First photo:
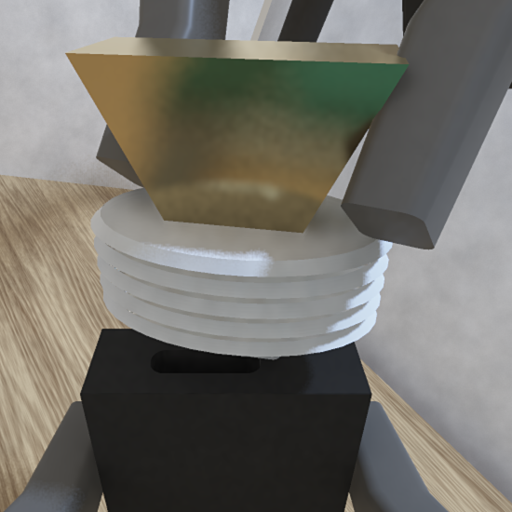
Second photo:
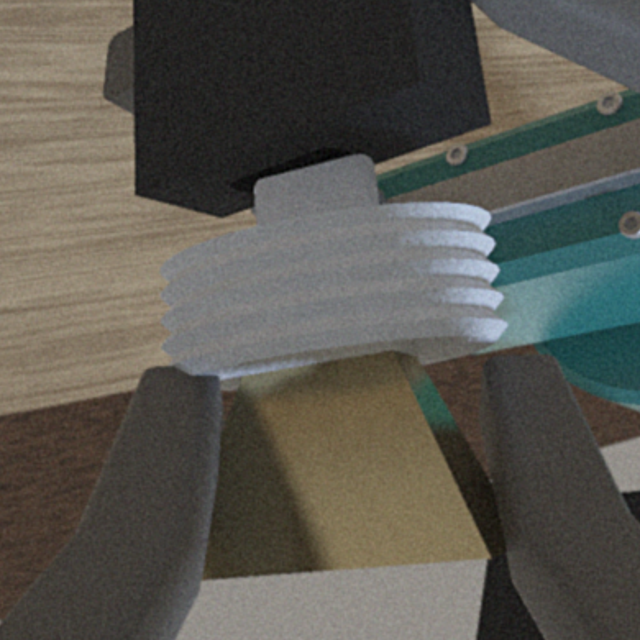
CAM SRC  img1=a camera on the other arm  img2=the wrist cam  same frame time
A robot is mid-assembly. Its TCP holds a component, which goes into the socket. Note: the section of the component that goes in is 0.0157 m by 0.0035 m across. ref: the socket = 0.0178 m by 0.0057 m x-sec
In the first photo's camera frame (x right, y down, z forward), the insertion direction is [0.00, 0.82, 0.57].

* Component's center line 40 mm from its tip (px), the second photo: (343, 526)
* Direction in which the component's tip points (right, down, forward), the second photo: [-0.10, -0.93, 0.36]
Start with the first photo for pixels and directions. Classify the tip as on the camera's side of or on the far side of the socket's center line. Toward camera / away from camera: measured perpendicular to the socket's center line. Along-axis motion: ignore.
Far side
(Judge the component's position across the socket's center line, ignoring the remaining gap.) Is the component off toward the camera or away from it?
away
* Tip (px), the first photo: (235, 347)
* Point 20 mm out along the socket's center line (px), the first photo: (202, 253)
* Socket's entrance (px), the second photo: (288, 171)
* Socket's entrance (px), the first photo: (205, 361)
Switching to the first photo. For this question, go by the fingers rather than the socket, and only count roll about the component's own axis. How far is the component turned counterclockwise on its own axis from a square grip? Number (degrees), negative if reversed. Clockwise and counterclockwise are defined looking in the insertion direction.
25
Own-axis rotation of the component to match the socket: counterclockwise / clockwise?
Counterclockwise
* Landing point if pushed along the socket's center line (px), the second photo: (311, 157)
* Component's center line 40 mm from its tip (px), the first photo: (238, 83)
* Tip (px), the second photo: (312, 171)
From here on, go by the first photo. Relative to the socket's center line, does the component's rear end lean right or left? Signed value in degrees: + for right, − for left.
0
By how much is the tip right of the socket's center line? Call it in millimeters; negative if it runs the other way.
4.8
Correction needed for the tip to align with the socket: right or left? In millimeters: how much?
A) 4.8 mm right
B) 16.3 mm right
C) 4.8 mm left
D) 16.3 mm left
C
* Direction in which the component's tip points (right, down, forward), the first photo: [0.00, 0.82, 0.57]
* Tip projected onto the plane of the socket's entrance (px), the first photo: (234, 356)
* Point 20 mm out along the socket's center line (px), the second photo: (300, 329)
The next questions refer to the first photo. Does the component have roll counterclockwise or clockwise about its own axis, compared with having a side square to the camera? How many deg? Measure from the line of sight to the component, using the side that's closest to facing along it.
Clockwise, 10°
